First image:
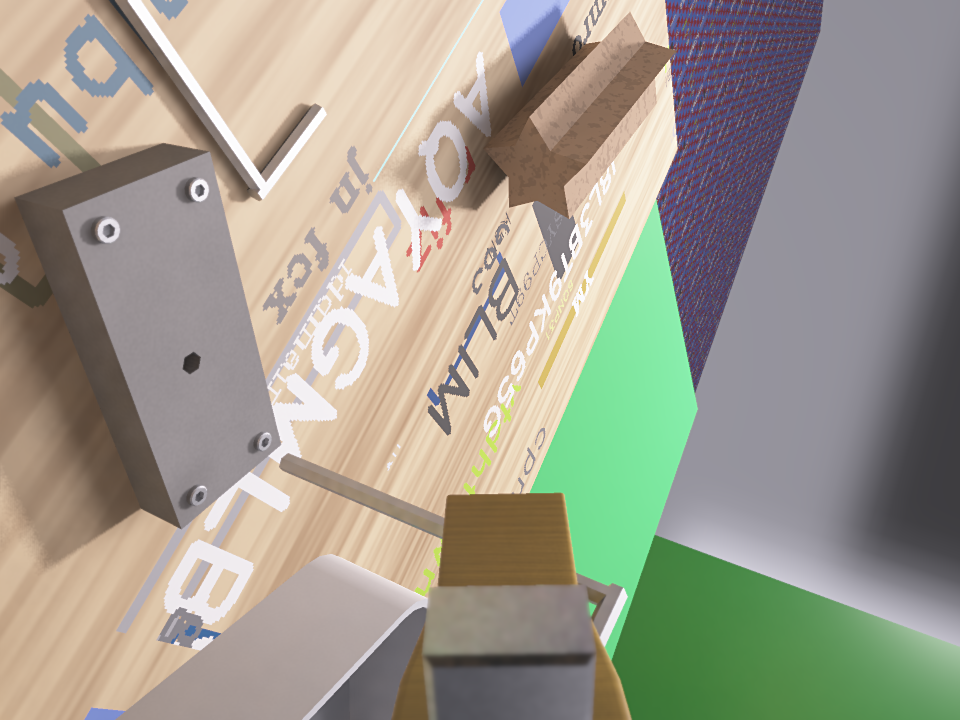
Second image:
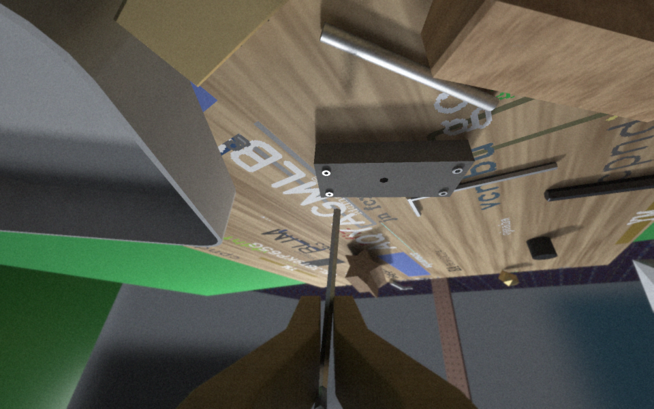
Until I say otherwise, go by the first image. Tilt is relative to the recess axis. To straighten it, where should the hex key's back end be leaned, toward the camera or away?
It should be leaned toward the camera.
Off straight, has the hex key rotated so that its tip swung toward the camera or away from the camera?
Toward the camera
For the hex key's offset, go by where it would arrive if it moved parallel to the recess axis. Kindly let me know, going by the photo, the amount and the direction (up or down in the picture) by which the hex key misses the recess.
Down, 11.7 mm
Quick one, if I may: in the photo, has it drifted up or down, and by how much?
Down, 11.7 mm
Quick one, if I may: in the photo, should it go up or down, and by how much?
Up, 11.7 mm
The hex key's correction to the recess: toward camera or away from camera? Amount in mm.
Toward camera, 21.1 mm.
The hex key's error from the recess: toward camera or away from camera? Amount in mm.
Away from camera, 21.1 mm.
